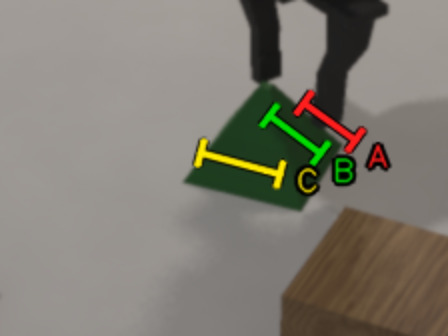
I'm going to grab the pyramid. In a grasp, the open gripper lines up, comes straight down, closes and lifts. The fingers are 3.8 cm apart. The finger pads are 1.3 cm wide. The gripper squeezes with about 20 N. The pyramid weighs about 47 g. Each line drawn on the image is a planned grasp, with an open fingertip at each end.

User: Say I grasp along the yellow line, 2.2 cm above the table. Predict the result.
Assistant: The fingers miss it, and close on air.
